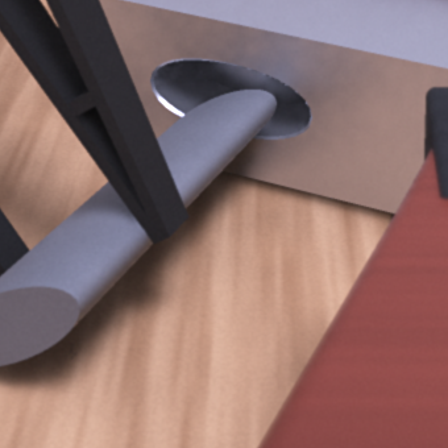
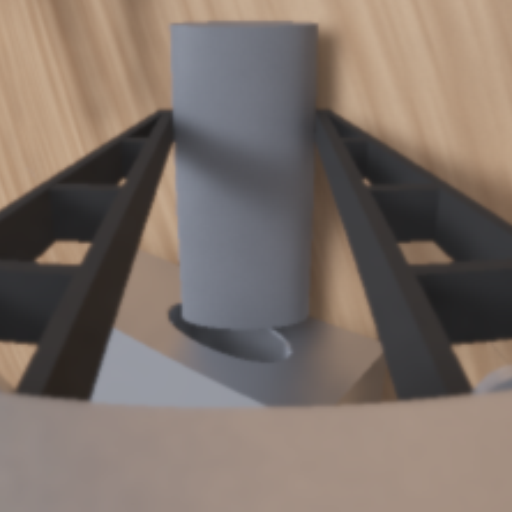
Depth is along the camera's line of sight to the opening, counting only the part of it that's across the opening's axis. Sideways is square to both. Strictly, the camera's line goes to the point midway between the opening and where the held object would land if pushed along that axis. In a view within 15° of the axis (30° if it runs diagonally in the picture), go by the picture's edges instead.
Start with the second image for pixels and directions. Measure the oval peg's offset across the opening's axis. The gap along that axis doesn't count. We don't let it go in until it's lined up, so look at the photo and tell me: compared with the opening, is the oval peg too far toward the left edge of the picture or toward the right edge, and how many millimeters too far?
Toward the right edge, 5.6 mm

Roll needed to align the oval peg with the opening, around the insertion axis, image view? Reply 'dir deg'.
cw 37

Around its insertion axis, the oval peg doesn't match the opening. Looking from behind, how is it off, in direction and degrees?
Counter-clockwise by 37°

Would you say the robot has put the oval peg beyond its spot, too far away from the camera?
Yes

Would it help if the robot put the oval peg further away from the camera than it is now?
No
